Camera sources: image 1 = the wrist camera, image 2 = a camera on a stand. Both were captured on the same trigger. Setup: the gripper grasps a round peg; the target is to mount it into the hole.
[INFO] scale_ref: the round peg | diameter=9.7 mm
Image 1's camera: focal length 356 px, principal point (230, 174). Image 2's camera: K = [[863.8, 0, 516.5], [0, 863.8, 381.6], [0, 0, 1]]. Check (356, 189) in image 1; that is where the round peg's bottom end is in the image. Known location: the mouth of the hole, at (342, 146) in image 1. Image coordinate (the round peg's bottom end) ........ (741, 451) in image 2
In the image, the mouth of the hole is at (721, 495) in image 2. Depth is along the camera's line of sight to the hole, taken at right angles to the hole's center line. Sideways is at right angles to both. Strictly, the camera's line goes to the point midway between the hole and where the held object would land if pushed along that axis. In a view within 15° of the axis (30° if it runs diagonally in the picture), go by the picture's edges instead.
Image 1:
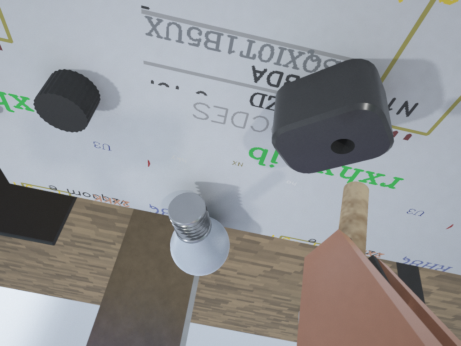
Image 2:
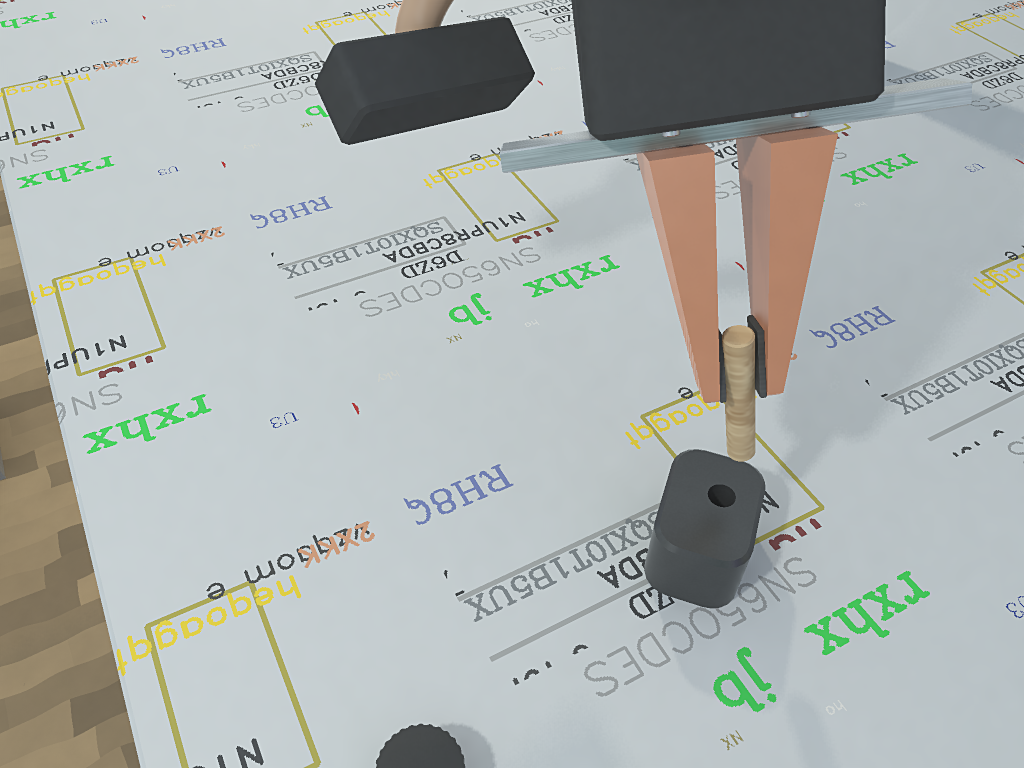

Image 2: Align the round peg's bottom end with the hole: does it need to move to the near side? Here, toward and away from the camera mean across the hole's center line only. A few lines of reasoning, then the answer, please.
Image 2: tip at (741, 451), hole at (721, 495)
Image 1: tip at (356, 189), hole at (342, 146)
Let g be the gap along the axis, d the offset away from image 2's camera, and s the offset to the right in image 2
s ≈ 1.6 mm
In image 2 it looks 16.7 mm out along the axis: 0.61 g + 0.79 d = 16.7
In image 1 it looks 17.3 mm out along the axis: 0.75 g - 0.14 d + 0.65 s = 17.3
Solving: g = 22.4 mm, d = 3.8 mm
Answer: yes
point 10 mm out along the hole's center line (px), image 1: (343, 164)
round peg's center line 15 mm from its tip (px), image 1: (353, 217)
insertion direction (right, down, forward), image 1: [0.14, -0.80, 0.59]
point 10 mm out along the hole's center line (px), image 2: (727, 479)
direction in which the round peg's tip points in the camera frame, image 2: [0.20, 0.67, 0.72]
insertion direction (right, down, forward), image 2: [-0.02, 0.68, 0.74]
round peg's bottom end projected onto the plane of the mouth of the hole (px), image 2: (728, 489)
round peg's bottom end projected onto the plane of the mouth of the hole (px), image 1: (352, 146)
